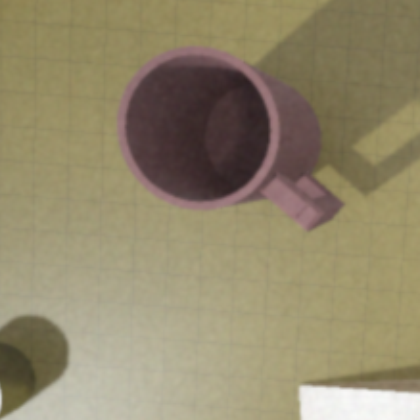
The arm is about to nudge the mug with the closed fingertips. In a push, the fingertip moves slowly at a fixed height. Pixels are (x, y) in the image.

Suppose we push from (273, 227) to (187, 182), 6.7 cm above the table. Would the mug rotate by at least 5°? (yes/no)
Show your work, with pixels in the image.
In the image, it goes mostly left.
The center of mass is at (248, 143). Projected to the push's height, it's at (232, 142).
The push's line passes below the center of mass.
Pushing left, below the center of mass, turns it clockwise.
Answer: yes
